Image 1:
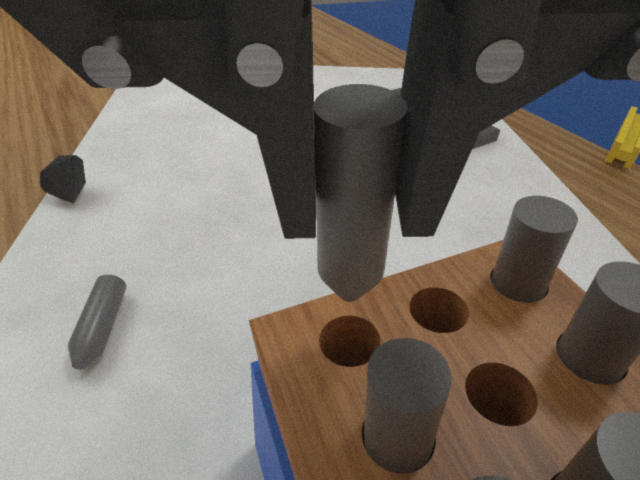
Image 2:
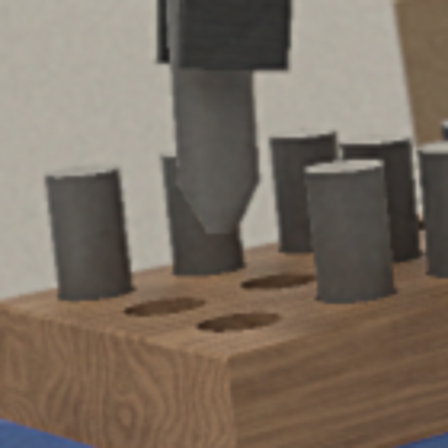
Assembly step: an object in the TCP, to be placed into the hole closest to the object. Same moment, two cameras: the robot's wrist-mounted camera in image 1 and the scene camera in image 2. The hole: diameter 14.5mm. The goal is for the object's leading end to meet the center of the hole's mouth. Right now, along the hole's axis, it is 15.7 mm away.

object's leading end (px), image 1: [349, 292]
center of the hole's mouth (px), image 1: [349, 339]
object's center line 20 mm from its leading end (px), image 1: [353, 223]
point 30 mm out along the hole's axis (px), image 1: [350, 247]
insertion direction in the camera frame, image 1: [0.04, 0.74, 0.67]
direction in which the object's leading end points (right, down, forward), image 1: [0.01, 0.71, 0.70]
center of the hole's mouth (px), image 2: [239, 322]
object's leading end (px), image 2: [222, 231]
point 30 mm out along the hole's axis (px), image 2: [220, 146]
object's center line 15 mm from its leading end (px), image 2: [216, 142]
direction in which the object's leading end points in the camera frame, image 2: [0.04, 0.99, 0.13]
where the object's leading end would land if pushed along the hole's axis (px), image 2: [232, 323]
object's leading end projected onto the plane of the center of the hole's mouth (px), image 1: [349, 335]
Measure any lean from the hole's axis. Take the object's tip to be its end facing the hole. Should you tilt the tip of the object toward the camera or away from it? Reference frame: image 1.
toward
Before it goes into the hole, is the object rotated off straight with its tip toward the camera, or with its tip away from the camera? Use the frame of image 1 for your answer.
It's rotated with its tip away from the camera.
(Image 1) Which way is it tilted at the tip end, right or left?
left
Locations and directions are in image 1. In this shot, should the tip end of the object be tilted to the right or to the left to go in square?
It should be tilted to the right.
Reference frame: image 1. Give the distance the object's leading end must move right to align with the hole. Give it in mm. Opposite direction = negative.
0.1
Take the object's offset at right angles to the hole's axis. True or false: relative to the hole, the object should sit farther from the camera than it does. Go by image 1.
False
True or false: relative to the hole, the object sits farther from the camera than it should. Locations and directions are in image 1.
True
